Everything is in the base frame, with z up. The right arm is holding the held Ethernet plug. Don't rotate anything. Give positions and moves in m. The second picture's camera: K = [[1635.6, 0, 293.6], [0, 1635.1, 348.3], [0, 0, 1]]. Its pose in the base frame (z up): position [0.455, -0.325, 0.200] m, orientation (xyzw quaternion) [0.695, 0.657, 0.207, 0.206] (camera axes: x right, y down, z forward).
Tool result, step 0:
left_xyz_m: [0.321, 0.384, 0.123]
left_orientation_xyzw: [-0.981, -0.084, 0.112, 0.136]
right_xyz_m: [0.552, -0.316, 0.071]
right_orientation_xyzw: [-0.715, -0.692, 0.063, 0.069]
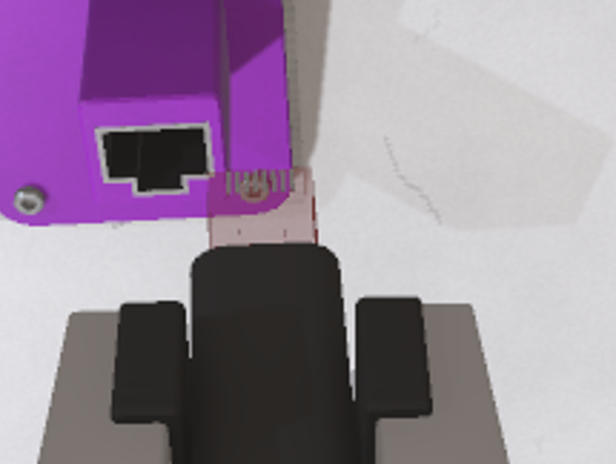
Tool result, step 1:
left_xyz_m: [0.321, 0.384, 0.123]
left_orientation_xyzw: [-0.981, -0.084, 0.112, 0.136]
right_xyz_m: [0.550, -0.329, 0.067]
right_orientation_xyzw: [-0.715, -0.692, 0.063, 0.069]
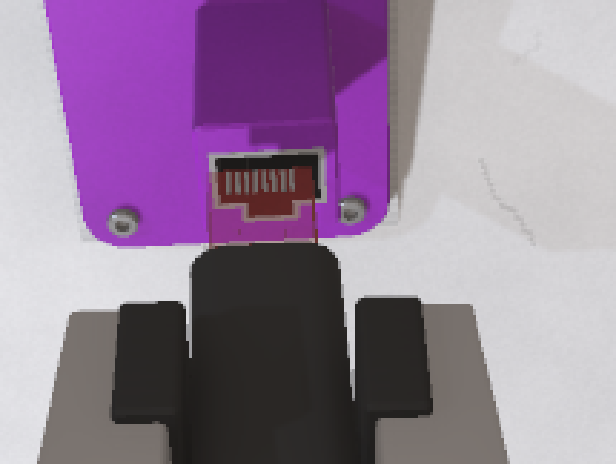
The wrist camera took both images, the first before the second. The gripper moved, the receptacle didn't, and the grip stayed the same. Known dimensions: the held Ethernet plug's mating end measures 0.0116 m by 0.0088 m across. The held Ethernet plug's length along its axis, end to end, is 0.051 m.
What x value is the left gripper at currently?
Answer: 0.321

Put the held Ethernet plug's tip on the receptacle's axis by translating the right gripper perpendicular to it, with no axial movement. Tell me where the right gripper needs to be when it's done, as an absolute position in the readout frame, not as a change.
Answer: [0.554, -0.328, 0.066]
